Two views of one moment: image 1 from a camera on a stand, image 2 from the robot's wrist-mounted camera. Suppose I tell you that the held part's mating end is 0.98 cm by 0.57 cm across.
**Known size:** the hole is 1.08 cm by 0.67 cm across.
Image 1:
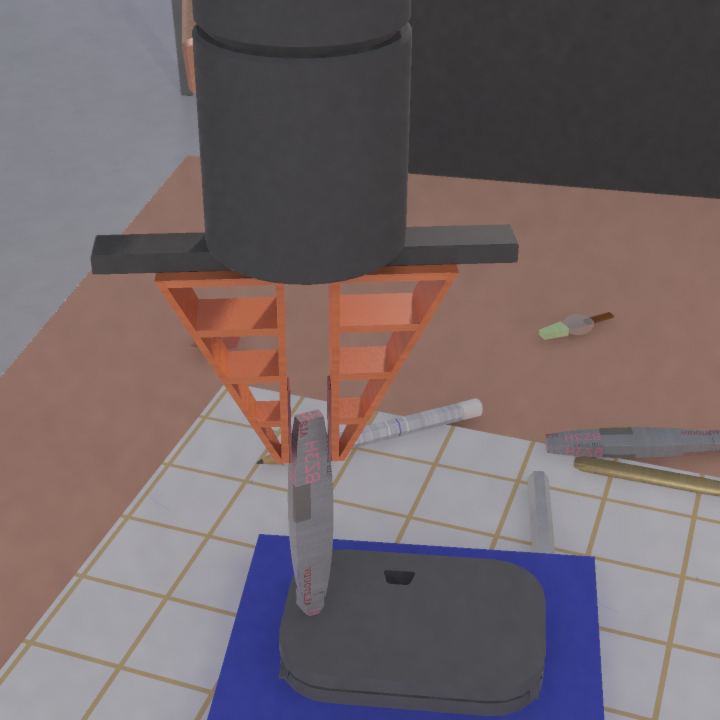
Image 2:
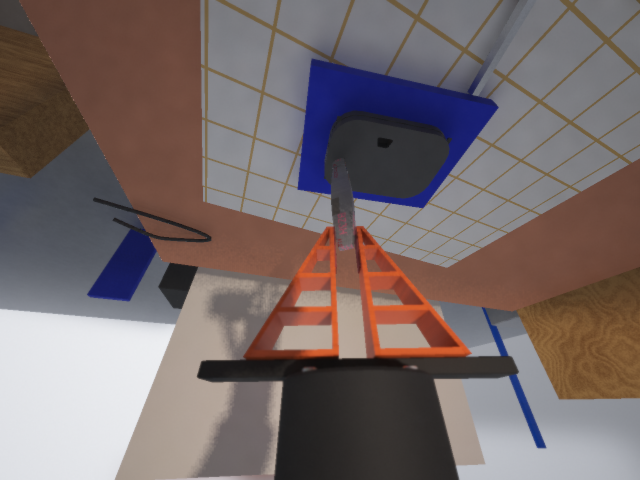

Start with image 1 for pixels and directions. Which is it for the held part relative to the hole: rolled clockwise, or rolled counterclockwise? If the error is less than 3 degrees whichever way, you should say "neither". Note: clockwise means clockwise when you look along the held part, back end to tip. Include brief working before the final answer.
Across its tip, its midline runs from [305, 613] to [319, 609]
Matched to the hole, that would run from [304, 610] to [320, 612]
So it's rolled about 32° counterclockwise
=> counterclockwise

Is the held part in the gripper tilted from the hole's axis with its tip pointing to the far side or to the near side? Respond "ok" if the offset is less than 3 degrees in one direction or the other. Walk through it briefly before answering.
If it were straight, the held part would be seen about 45° from end-on
It's seen about 46° from end-on
Its back end leans 46 - 45 = 1° to the far side, so its tip points to the near side
=> ok

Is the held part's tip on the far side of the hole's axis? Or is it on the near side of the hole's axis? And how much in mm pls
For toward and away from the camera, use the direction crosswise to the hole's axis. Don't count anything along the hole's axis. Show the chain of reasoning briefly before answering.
Image 1: tip at [312, 611], hole at [398, 577]
Image 2: tip at [339, 160], hole at [383, 143]
Let g be the gap along the axis, d the offset away from image 1's camera, and s the offset to the right in image 1
s ≈ -30.4 mm
In image 1 it looks -11.8 mm out along the axis: 0.72 g + 0.69 d + 0.03 s = -11.8
In image 2 it looks 1.3 mm out along the axis: 0.54 g - 0.76 d + 0.36 s = 1.3
Solving: g = 0.2 mm, d = -16.0 mm
=> 16.0 mm to the near side

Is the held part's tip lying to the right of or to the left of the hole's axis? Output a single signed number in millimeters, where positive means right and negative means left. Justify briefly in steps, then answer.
Tip at [312, 611], hole at [398, 577]
Gap along the axis ≈ 0.3 mm
Pushed straight in, it lands at [312, 612]
Its miss has a component of 87.2 px left
Scale that way ≈ 2.87 px/mm
Offset = 87.2 / 2.87 = 30.4 mm
=> -30.4

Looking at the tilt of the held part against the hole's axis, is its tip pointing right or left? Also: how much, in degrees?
1 degree left

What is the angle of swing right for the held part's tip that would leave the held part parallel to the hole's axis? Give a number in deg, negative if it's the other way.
+1
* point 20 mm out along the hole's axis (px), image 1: [399, 534]
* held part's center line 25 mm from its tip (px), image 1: [311, 555]
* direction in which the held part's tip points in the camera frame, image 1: [-0.01, 0.85, 0.53]
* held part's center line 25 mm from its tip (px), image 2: [340, 181]
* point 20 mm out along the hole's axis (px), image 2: [388, 160]
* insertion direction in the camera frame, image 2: [0.02, -0.81, 0.59]
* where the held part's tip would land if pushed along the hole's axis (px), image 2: [339, 160]

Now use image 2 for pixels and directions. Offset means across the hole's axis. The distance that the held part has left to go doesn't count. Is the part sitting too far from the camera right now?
Yes
